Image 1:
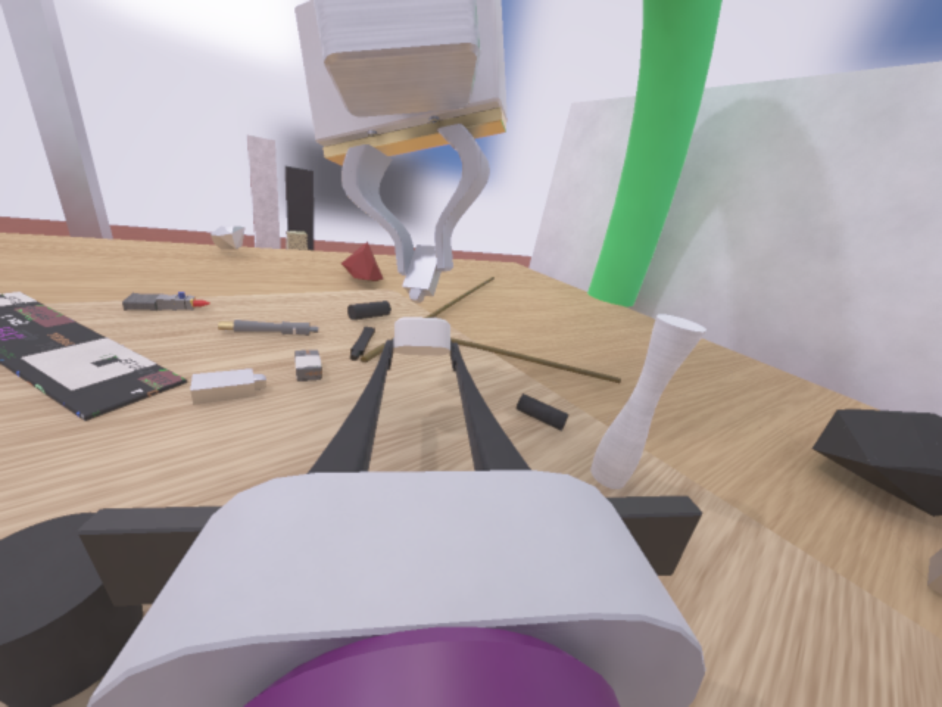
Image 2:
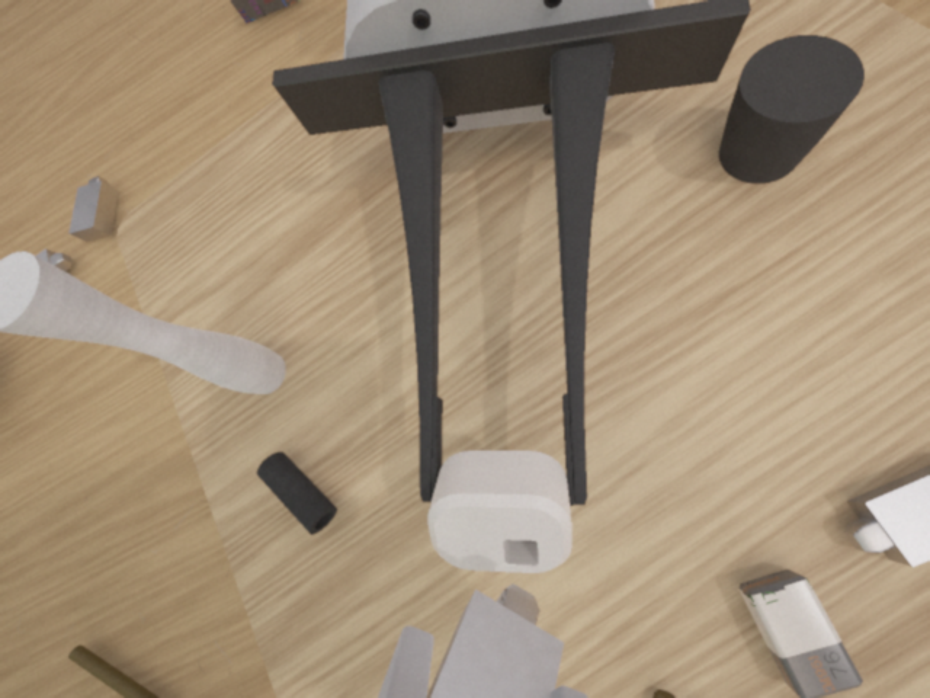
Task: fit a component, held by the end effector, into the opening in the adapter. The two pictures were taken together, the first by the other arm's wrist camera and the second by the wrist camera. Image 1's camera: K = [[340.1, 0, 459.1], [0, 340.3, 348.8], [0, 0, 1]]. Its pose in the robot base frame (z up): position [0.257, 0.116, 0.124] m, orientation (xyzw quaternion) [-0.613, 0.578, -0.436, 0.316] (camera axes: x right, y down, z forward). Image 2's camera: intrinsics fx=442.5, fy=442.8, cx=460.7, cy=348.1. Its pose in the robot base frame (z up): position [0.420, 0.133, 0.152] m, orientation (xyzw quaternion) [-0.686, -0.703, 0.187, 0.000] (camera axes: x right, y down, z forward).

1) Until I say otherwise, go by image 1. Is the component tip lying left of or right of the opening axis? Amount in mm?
0 mm
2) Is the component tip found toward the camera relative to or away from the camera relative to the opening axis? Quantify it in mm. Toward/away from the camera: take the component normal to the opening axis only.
4 mm toward
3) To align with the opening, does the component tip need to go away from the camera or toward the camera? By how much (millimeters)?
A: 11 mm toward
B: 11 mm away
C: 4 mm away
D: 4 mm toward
C
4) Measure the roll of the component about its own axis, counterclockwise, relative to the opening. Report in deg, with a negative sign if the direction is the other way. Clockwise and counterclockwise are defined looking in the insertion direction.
-24
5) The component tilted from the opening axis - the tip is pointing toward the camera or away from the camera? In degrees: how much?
0 degrees
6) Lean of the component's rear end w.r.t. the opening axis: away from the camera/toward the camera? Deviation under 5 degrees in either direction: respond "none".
none
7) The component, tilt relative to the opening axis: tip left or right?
Left
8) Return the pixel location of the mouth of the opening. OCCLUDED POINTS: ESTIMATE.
(414, 324)
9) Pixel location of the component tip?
(414, 301)
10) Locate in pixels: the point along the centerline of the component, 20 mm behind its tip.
(425, 270)
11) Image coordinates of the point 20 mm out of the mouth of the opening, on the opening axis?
(415, 291)
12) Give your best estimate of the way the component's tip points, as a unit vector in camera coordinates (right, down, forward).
[-0.26, 0.93, -0.27]
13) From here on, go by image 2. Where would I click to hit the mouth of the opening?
(521, 553)
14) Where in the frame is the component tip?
(520, 596)
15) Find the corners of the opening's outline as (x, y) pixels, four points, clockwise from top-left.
(502, 539), (537, 541), (538, 566), (505, 564)
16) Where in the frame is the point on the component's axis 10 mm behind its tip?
(503, 649)
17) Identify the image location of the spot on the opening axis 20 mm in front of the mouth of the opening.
(518, 650)
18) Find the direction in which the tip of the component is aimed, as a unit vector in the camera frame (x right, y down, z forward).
[0.39, -0.41, 0.83]
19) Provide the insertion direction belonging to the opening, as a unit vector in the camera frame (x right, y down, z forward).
[0.14, -0.41, 0.90]
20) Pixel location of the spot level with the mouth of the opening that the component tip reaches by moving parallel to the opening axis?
(521, 540)
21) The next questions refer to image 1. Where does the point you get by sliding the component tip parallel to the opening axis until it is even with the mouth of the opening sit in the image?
(414, 322)
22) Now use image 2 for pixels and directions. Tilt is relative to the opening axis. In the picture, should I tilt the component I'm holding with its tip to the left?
Yes
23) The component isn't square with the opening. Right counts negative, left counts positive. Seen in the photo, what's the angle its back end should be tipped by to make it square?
-15°
